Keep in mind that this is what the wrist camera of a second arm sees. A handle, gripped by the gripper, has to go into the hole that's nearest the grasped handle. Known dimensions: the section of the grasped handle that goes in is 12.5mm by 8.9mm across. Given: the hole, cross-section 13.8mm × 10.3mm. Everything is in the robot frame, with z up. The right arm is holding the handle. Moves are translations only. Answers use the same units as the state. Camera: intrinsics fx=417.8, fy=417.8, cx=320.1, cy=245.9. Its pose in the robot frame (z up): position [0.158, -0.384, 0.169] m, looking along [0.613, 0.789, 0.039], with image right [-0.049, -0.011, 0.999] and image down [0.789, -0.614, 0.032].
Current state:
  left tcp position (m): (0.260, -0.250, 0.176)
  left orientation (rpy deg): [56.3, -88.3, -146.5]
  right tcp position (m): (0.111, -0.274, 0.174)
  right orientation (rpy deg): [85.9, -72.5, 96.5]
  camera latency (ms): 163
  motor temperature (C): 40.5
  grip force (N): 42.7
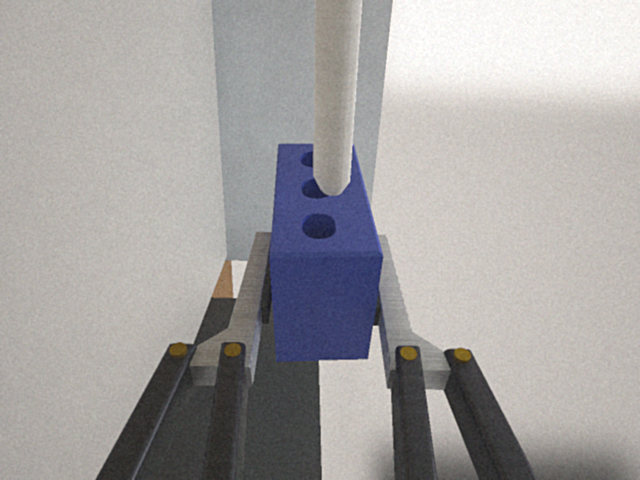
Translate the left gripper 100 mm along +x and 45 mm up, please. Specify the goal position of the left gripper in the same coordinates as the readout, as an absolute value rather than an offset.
(0.360, -0.250, 0.221)
